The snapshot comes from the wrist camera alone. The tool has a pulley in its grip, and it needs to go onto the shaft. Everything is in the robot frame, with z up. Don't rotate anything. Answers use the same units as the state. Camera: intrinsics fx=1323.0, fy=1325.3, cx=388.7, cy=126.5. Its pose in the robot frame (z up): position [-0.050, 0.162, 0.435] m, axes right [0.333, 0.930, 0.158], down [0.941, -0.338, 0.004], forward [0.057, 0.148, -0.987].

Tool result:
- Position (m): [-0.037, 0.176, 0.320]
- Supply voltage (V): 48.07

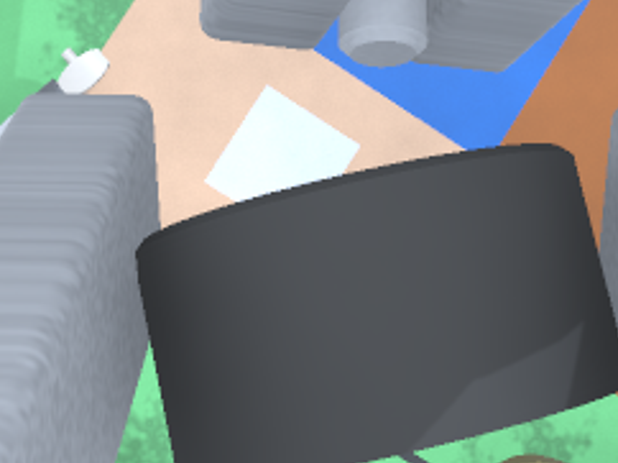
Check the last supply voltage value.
48.07 V
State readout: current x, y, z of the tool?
[-0.037, 0.176, 0.320]
